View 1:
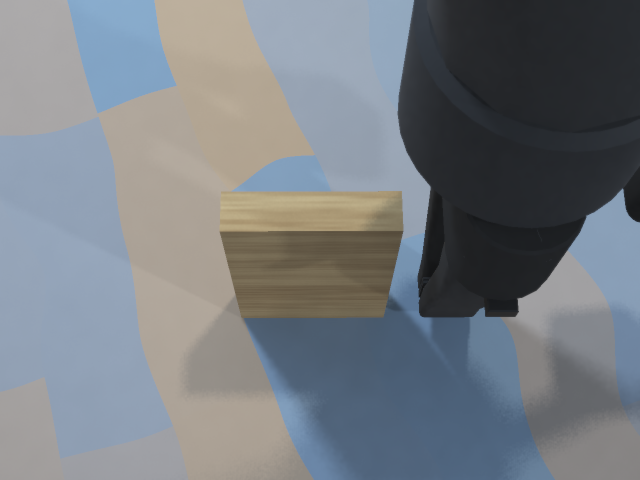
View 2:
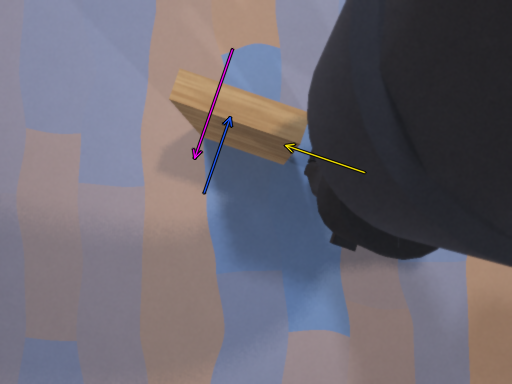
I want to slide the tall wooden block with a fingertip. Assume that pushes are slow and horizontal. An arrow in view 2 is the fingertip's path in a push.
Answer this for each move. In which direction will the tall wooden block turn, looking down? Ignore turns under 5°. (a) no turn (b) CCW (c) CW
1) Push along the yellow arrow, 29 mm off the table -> a
